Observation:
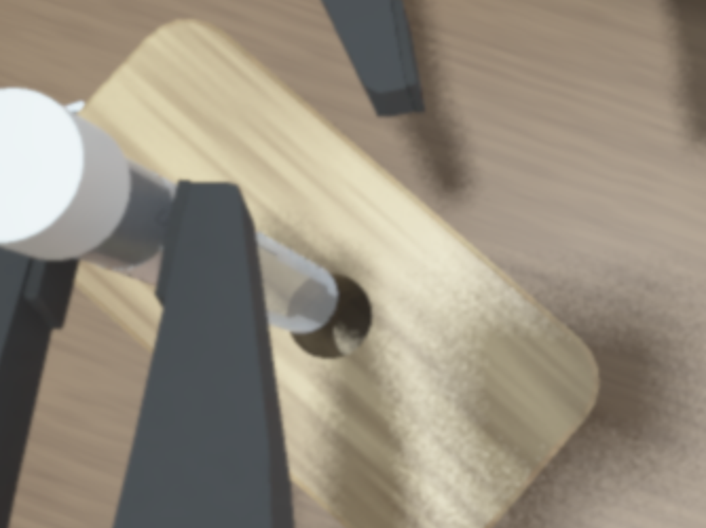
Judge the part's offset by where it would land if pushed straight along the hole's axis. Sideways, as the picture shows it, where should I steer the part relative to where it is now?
Further right
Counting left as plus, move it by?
-1.0 mm
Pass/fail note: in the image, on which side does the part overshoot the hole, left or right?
Left
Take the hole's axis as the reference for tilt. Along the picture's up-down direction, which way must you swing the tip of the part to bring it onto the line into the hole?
Upward
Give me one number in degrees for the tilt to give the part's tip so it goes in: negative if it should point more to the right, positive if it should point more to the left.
+3.3°
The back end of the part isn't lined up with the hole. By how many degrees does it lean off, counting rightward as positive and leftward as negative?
-3.3°
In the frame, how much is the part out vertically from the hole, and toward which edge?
1.9 mm, toward the top edge
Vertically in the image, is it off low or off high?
High
